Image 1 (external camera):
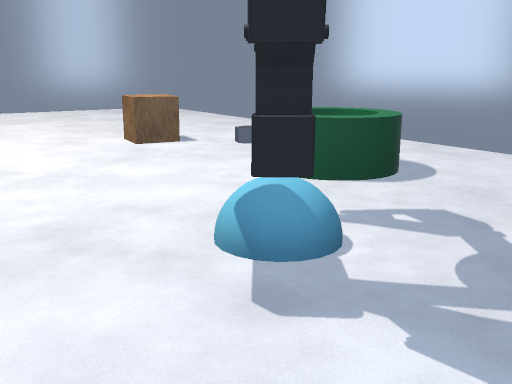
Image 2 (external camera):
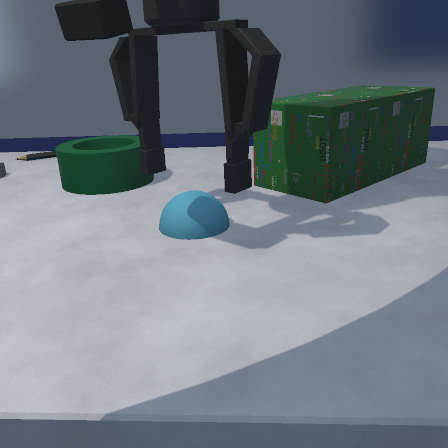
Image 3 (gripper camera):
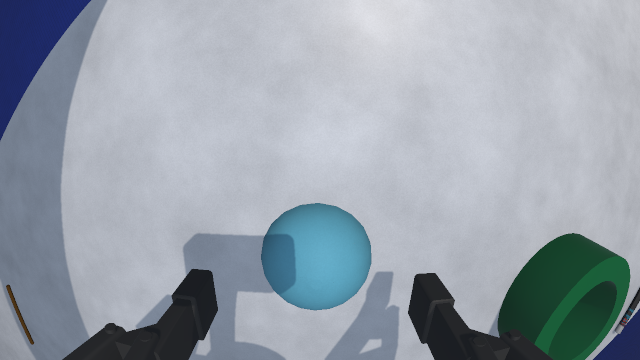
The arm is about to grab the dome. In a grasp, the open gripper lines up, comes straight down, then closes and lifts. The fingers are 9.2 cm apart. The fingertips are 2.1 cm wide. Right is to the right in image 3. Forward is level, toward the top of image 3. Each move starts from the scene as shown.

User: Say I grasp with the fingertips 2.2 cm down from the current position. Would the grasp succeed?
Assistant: No

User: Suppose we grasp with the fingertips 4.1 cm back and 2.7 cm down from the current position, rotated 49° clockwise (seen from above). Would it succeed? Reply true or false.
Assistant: false

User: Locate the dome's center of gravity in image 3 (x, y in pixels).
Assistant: [316, 265]
